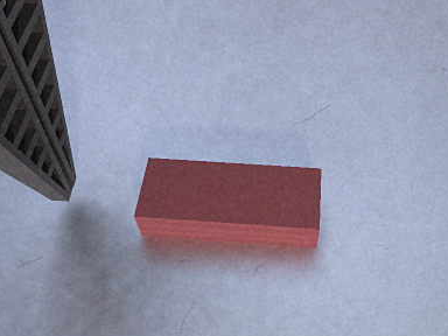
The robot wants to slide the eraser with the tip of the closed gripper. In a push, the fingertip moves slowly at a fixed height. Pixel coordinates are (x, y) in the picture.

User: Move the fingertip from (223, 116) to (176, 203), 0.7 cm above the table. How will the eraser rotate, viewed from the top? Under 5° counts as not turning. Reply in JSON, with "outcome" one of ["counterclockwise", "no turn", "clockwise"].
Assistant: {"outcome": "counterclockwise"}
